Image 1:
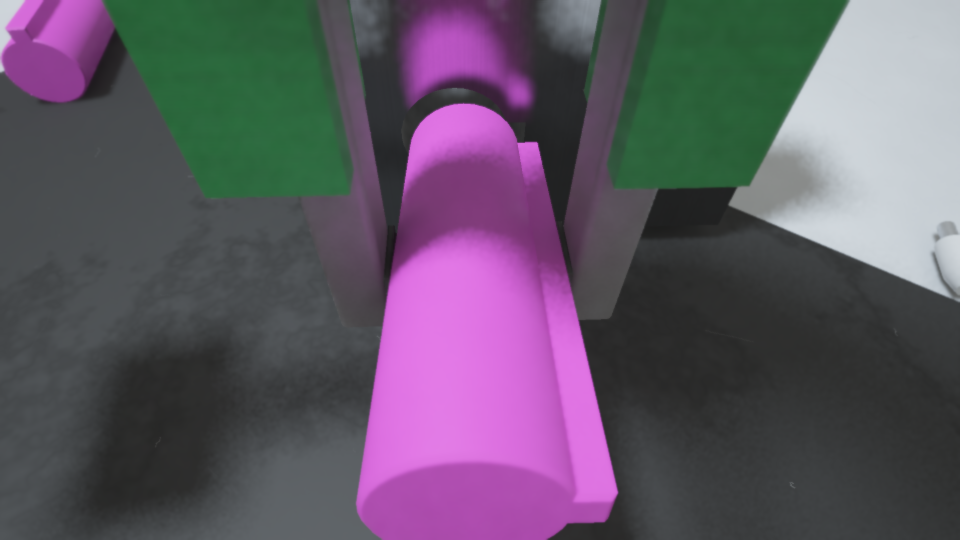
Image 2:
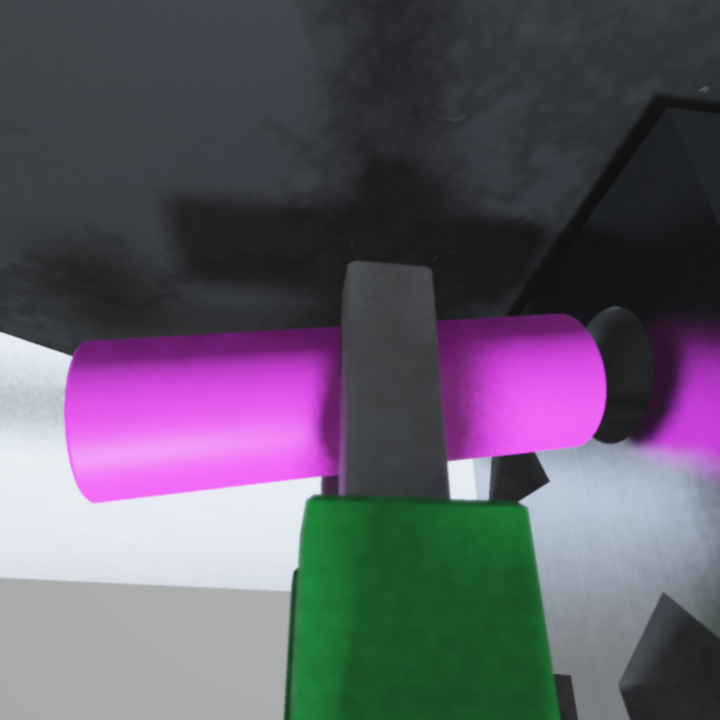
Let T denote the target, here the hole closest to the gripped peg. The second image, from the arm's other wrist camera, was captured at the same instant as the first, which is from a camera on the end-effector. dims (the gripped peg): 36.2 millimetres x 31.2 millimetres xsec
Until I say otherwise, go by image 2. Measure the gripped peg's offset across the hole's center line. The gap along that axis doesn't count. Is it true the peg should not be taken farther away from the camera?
Yes
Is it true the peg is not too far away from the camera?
No
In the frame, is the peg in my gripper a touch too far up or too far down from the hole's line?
down
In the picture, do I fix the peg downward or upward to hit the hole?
Fix it upward in the picture.
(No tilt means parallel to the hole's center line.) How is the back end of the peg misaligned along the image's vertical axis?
Tilted down
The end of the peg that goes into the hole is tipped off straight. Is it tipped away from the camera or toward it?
away
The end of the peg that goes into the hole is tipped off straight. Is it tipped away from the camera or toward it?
away
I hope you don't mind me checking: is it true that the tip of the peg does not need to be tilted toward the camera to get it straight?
No
